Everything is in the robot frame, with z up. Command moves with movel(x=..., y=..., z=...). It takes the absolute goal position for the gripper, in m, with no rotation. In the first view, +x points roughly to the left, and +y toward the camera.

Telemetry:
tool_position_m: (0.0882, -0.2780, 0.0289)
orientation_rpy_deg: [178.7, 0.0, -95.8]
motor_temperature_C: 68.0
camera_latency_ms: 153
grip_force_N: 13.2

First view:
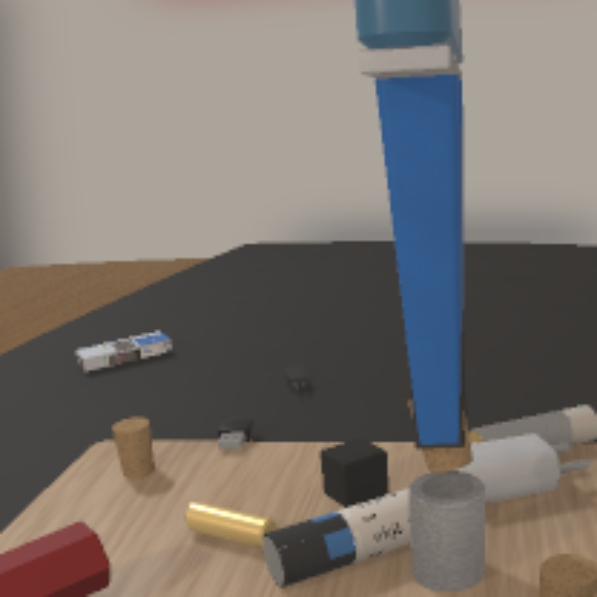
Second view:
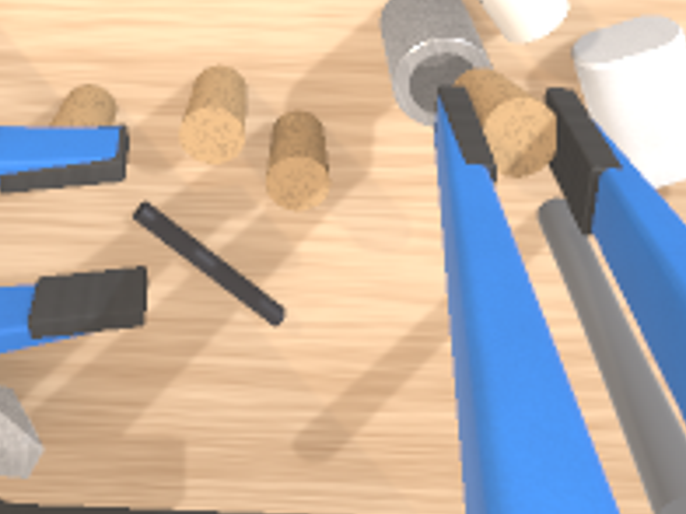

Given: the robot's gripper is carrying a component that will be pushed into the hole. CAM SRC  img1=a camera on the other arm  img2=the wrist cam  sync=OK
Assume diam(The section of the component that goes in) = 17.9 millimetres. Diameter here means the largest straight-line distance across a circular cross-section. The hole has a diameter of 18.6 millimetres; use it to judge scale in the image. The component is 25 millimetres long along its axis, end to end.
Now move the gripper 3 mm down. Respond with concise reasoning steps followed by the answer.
Now at (0.0882, -0.2780, 0.0289)
Move by (0.0000, 0.0000, -0.0030)
x: 0.0882 + 0.0000 = 0.0882
y: -0.2780 + 0.0000 = -0.2780
z: 0.0289 - 0.0030 = 0.0259
=> movel(x=0.0882, y=-0.2780, z=0.0259)
